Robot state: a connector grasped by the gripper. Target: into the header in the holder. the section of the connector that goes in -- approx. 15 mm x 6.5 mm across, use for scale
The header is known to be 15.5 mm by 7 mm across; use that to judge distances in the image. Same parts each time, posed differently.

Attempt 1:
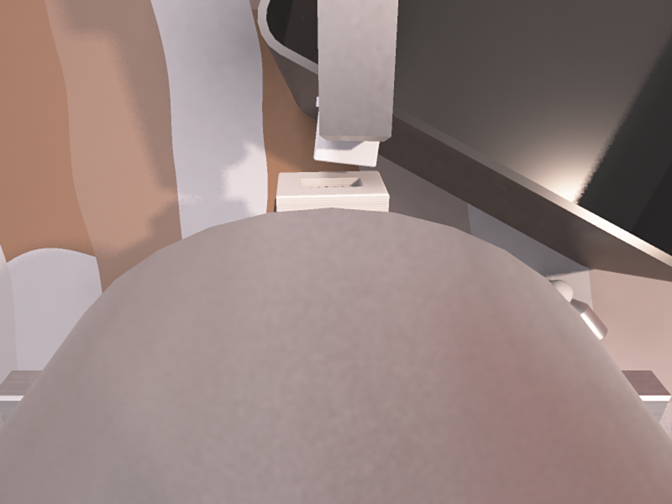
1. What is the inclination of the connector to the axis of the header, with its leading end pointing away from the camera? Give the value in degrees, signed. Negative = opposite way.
-8

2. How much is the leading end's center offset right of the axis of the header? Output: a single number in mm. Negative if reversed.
3.3

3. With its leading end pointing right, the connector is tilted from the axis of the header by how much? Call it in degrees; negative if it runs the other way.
-7

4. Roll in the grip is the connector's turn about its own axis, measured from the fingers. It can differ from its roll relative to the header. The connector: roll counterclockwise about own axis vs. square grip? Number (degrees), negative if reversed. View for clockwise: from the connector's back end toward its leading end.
6
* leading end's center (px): [344, 161]

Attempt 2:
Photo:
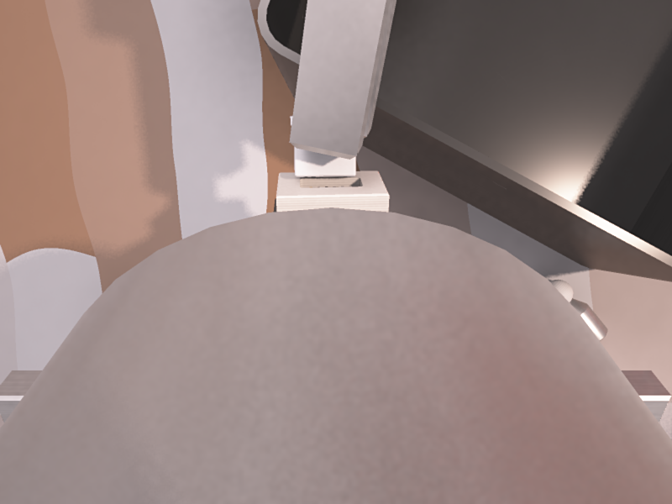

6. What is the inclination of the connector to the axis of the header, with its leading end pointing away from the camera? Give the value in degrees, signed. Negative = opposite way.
-21

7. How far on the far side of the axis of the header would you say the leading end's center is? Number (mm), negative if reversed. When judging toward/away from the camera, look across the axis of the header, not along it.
0.9

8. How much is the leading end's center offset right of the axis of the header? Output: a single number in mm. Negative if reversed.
-1.4

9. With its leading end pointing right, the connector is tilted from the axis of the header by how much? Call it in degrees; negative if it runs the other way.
0

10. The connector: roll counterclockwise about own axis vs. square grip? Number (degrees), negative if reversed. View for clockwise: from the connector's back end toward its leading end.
11
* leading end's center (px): [325, 176]

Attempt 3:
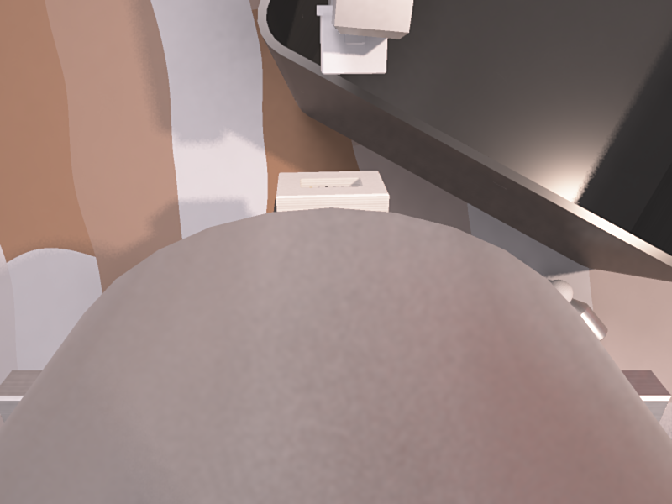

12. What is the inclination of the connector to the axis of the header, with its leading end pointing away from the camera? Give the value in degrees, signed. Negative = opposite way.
-1

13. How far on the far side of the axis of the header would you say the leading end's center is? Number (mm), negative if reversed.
6.0

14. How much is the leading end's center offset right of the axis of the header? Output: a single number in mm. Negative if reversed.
5.2

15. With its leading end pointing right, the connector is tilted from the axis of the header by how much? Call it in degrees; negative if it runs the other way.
0
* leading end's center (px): [353, 72]

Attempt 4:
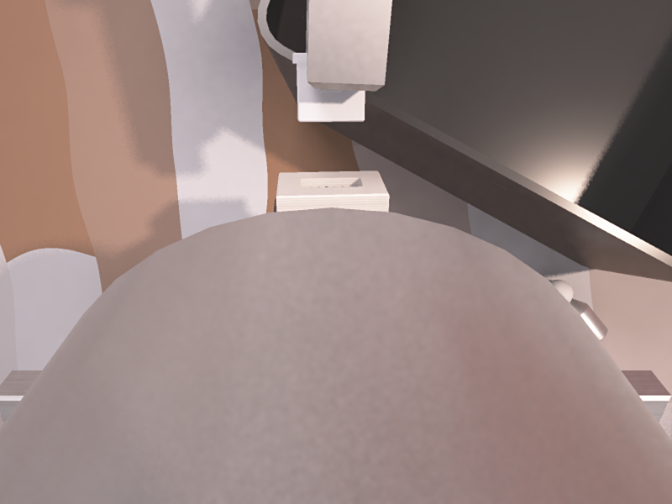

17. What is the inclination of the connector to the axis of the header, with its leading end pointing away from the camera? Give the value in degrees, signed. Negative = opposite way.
-5

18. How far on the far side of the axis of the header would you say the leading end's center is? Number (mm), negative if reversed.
-2.6

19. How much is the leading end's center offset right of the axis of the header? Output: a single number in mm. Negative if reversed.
0.1

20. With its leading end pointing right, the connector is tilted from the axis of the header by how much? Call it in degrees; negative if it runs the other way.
0

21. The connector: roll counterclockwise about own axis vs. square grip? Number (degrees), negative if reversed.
-2
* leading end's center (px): [330, 119]

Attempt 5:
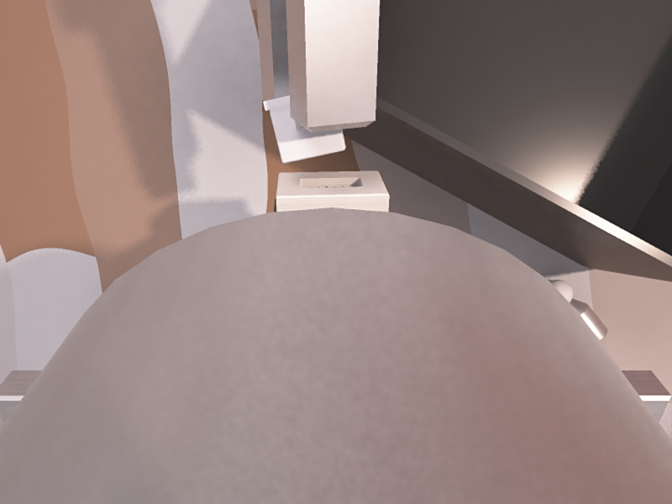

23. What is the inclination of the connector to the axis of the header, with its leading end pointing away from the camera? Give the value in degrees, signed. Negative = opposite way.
-10

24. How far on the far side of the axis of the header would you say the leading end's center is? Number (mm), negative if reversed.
-3.8

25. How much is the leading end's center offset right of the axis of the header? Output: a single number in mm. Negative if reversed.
-3.9

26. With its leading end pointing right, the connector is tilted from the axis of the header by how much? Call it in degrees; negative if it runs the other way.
12

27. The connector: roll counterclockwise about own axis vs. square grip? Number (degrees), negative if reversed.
-23
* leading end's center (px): [314, 155]

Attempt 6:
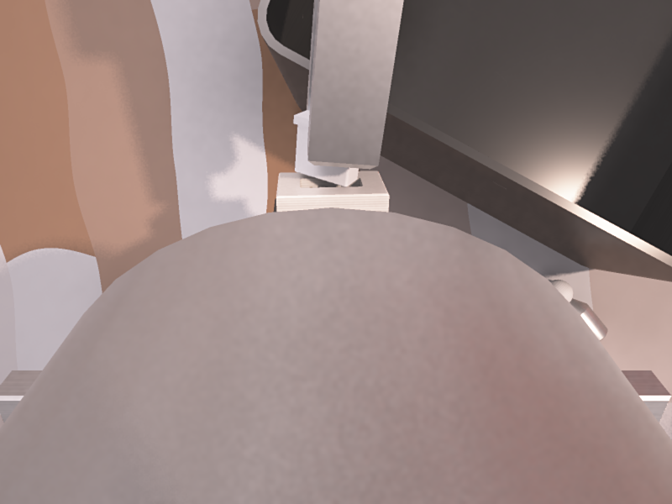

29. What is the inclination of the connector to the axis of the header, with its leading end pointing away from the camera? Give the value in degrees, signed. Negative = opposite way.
4

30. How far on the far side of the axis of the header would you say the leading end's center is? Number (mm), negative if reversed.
2.1

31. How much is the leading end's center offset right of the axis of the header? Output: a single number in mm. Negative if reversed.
-1.2

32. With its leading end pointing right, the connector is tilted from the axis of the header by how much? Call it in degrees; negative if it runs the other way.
-6

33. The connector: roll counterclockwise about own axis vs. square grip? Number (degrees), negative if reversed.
-32
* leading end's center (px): [325, 175]

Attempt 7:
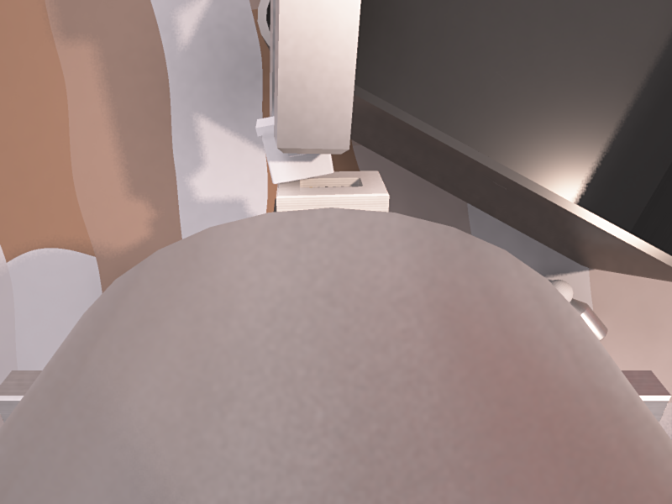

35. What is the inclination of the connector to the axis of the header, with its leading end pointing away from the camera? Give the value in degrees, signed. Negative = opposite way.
4

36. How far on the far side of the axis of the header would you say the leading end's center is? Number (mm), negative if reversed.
-0.9

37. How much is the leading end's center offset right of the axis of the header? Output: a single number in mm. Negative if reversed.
-6.8

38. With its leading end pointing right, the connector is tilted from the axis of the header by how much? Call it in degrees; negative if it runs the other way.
9

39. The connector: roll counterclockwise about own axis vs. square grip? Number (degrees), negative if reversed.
-6
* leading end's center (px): [303, 174]

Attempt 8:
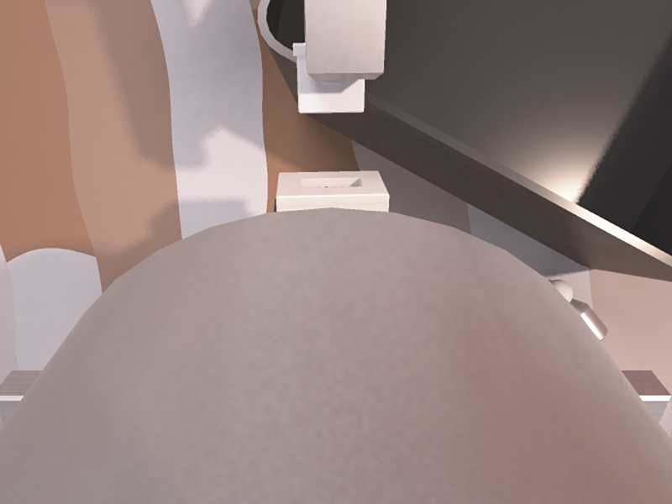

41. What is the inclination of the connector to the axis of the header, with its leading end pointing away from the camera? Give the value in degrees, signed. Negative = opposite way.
0

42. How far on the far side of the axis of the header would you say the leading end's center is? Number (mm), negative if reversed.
0.0

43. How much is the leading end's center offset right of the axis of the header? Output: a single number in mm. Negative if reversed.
0.0

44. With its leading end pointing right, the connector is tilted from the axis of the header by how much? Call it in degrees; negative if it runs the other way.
0

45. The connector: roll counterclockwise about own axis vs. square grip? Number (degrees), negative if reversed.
0
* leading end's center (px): [330, 110]
